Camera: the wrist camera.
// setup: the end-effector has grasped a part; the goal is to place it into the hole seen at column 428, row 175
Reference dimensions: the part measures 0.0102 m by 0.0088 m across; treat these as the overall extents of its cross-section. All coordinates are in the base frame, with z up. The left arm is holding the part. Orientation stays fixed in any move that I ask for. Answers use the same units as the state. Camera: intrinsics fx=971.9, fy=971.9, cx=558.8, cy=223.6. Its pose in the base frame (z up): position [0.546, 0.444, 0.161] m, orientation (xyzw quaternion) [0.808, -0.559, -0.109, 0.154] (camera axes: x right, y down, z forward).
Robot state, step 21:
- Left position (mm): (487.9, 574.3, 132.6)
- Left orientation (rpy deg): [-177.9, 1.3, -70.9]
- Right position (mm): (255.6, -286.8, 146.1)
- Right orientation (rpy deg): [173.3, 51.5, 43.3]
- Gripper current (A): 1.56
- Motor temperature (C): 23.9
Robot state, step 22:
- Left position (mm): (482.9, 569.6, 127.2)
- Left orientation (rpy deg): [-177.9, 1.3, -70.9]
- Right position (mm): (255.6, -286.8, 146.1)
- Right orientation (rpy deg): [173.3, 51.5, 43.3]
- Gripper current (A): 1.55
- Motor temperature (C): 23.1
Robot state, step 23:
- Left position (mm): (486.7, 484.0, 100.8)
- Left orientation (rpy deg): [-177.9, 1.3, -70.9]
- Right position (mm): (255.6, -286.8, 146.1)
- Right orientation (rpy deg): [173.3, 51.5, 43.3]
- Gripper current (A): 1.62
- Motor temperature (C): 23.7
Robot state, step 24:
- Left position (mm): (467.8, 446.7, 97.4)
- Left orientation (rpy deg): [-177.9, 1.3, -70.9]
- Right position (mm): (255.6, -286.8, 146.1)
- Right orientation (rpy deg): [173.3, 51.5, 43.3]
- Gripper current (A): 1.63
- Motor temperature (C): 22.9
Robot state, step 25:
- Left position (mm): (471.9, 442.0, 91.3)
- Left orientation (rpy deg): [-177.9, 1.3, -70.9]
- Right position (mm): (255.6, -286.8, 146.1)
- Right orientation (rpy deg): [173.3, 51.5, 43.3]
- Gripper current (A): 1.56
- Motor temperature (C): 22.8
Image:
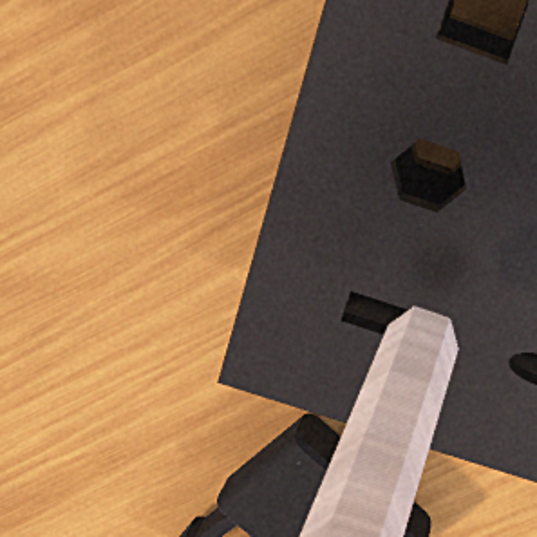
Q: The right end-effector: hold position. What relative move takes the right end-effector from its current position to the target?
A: (0.0, 0.0, 0.0)
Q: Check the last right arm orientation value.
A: [173.3, 51.5, 43.3]
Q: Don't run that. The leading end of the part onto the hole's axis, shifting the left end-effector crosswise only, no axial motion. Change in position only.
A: (18.2, 6.7, 0.0)
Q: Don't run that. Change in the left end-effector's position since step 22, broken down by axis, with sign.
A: (-11.0, -127.6, -35.9)
